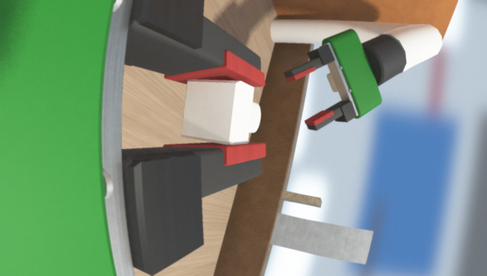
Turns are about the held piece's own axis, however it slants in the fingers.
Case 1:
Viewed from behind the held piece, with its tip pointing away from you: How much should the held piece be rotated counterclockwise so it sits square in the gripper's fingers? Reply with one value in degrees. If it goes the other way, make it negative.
+8
